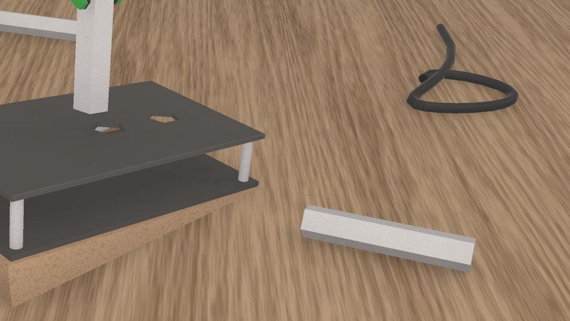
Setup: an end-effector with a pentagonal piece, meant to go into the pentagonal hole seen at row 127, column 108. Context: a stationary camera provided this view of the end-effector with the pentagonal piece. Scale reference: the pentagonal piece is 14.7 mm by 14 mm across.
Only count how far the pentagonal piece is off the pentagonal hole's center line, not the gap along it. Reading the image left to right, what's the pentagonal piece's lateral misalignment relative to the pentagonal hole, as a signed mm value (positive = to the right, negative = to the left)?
-8.2 mm

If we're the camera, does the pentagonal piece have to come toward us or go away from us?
away from us

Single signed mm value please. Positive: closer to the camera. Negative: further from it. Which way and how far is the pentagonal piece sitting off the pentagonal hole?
8.4
